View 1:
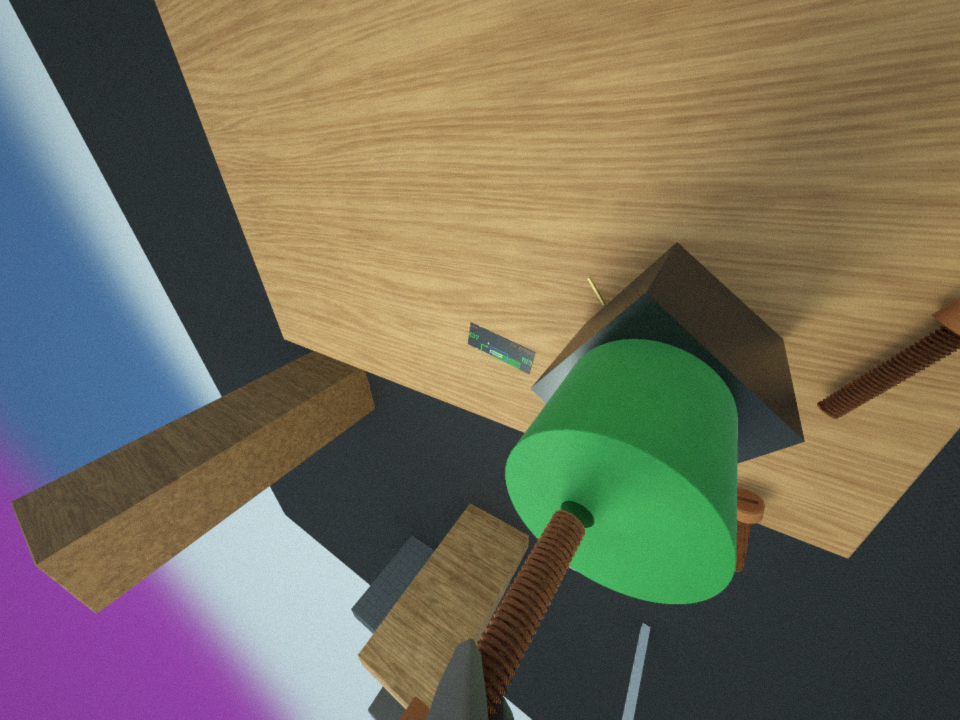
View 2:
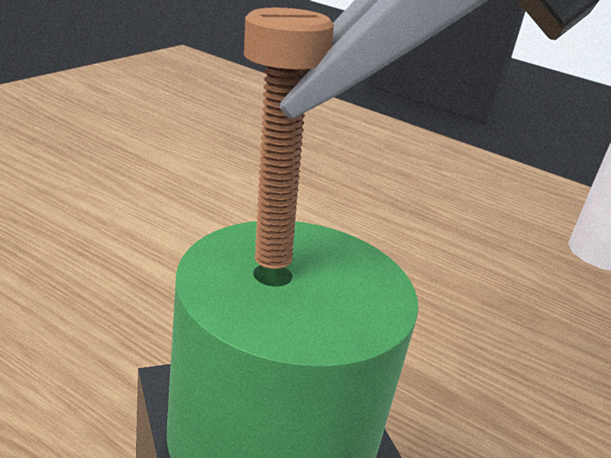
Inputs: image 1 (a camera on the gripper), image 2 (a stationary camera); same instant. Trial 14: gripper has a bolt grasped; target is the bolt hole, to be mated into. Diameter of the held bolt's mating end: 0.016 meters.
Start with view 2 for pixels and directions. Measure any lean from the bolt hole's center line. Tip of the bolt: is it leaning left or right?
Right.
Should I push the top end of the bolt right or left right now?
Right
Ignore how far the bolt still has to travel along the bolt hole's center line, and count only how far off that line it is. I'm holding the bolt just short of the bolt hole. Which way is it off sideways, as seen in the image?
Left.
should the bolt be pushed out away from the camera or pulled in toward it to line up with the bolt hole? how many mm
pulled in toward the camera, 2 mm
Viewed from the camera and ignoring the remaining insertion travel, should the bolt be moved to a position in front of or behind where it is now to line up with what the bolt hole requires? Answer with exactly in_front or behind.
in_front
